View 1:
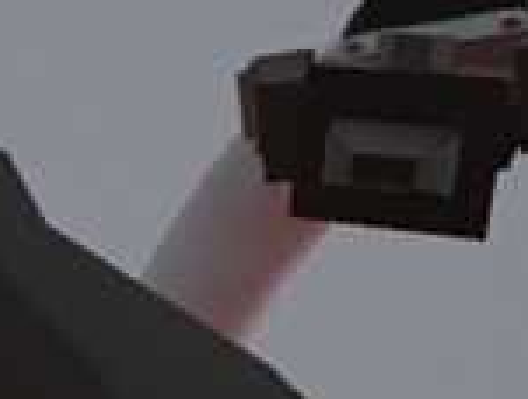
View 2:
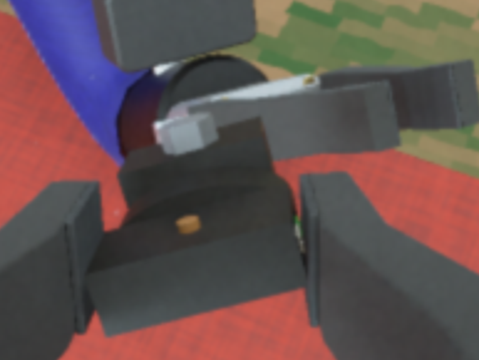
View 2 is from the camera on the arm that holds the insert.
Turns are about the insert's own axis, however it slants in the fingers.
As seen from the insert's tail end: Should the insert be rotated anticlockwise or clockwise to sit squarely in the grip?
clockwise
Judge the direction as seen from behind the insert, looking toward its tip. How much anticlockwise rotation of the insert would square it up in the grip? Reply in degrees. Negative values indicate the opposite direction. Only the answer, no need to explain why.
-13
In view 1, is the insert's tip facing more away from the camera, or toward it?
toward
